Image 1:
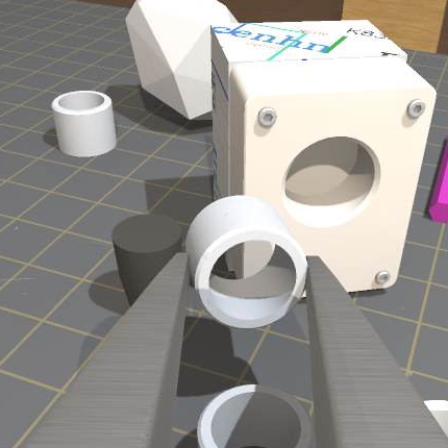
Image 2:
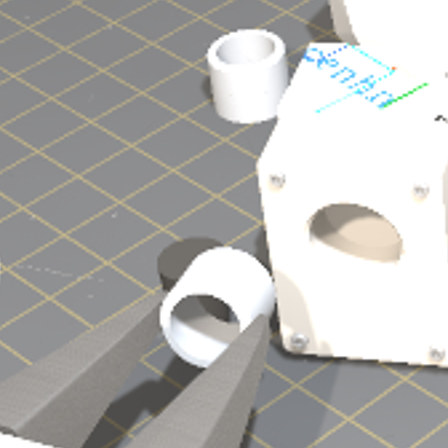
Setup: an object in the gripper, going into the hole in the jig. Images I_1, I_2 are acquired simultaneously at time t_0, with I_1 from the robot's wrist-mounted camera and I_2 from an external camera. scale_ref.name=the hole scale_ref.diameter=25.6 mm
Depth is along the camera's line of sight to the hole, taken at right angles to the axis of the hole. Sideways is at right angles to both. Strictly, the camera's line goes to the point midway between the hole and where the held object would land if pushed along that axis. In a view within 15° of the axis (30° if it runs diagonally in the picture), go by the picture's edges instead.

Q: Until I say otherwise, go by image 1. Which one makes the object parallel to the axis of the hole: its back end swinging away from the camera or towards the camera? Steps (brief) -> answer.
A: If it were straight, the object would be seen about 37° from end-on
It's seen about 26° from end-on
Its back end leans 37 - 26 = 11° towards the camera, so its leading end points away from the camera
So: away
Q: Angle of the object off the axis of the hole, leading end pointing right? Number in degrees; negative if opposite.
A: -5
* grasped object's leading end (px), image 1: (237, 244)
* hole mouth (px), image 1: (331, 184)
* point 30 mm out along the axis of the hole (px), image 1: (369, 247)
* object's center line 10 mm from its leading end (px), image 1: (244, 261)
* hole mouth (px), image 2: (353, 245)
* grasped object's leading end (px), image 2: (230, 291)
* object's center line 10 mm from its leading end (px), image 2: (217, 308)
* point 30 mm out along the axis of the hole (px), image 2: (323, 317)
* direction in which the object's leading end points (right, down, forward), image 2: [0.19, -0.35, 0.92]
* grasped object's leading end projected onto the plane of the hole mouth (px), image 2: (250, 248)
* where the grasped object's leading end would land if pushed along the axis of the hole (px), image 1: (225, 205)
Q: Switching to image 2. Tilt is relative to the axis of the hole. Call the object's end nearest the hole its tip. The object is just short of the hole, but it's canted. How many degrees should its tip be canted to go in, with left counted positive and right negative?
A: +5°
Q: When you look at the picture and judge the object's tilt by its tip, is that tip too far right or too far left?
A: The tip is too far right.
